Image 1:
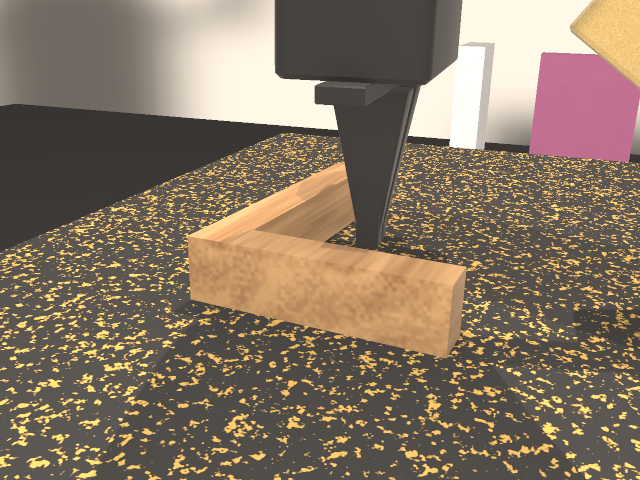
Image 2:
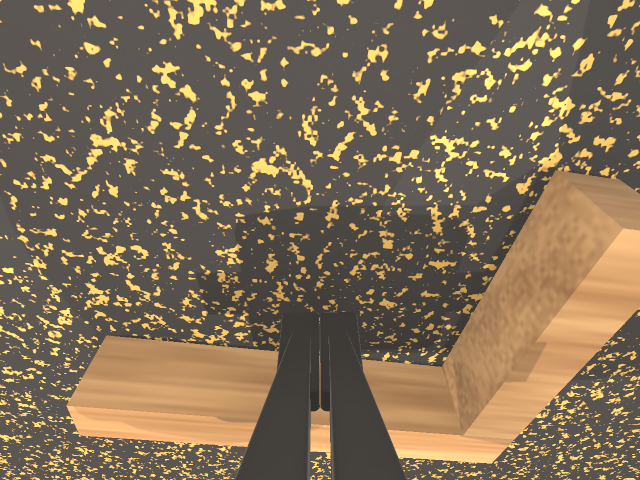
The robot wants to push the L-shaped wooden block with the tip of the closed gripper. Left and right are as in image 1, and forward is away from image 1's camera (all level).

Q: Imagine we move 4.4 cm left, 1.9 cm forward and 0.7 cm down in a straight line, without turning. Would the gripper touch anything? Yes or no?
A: Yes
